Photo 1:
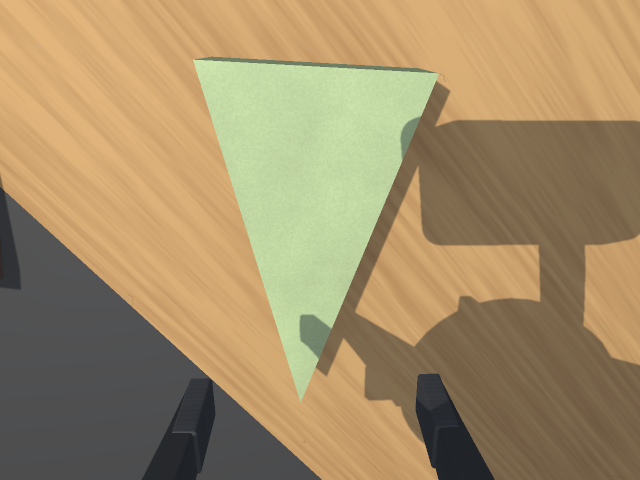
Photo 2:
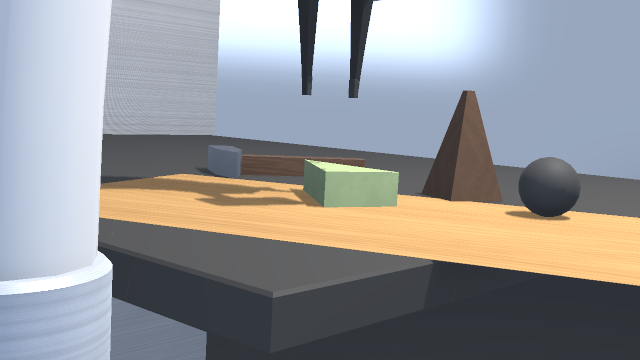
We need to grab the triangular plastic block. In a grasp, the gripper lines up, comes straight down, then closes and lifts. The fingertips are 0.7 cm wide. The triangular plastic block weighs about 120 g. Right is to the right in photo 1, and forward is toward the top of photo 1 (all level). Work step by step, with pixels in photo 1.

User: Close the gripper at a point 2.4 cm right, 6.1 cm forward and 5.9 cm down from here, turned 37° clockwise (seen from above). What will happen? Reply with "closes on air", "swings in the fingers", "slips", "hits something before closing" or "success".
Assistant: Open fingertips: (333, 38) and (453, 134)
Their height above the table: 3.5 cm
Way in: clear.
Between the pads: nothing. They close 0.4 cm short of it.
Answer: closes on air
